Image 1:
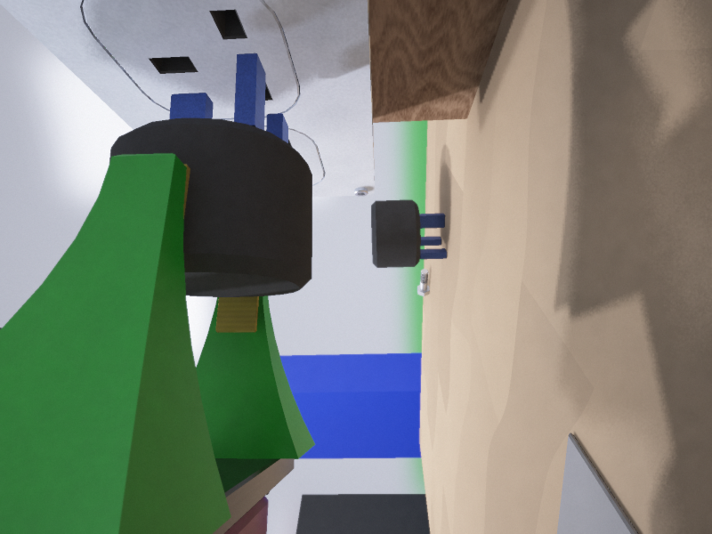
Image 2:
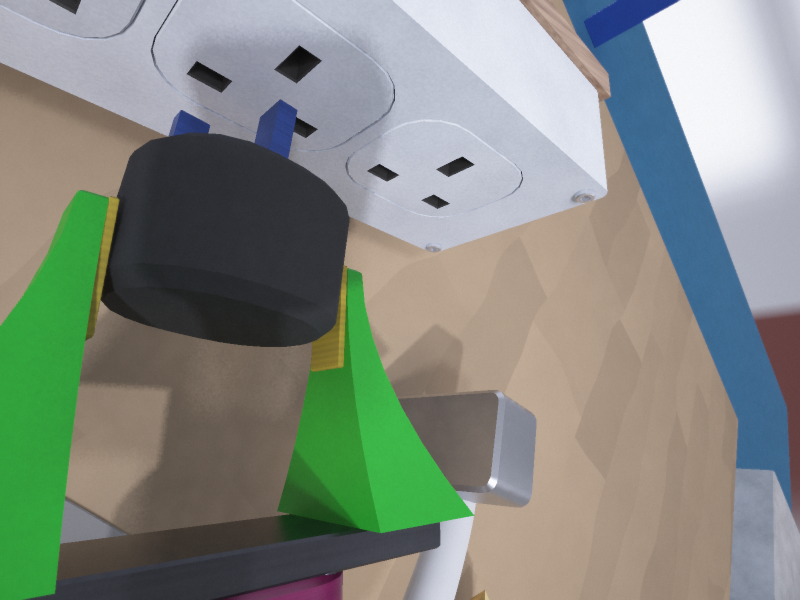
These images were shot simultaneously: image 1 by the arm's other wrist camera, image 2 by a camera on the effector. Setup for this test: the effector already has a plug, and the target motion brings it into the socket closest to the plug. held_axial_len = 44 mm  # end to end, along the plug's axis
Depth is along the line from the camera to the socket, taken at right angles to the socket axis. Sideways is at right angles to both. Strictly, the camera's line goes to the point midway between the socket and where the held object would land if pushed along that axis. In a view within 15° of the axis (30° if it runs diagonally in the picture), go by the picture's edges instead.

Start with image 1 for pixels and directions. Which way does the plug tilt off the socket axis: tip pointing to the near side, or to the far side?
near side

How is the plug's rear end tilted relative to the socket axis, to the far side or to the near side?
far side

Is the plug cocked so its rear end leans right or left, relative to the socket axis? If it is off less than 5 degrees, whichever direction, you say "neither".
neither

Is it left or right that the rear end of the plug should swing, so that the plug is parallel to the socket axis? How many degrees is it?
left, 1 degree

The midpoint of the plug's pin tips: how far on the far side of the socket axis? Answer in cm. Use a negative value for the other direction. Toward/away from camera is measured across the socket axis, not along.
-0.20

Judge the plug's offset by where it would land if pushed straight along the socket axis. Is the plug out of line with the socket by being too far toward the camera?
Yes

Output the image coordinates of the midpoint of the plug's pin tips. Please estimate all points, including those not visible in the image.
(225, 95)

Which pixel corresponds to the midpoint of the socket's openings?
(205, 63)

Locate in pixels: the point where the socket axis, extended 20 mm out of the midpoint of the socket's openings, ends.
(198, 141)

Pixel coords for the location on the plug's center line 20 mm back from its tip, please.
(221, 178)

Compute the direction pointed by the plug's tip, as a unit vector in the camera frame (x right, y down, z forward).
[-0.02, -0.98, 0.20]

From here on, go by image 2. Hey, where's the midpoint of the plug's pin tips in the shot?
(260, 127)

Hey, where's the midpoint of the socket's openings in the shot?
(278, 83)

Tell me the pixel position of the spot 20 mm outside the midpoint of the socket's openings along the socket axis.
(266, 164)

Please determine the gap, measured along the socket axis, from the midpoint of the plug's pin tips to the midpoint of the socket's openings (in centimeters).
0.86 cm

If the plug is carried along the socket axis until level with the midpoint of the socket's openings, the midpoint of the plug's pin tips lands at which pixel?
(266, 94)

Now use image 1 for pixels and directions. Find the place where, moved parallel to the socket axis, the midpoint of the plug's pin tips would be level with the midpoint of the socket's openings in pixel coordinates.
(227, 63)

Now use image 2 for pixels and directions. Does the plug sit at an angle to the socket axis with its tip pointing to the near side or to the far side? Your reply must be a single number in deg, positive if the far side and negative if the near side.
1

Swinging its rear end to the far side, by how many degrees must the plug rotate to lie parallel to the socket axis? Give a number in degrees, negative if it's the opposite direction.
1
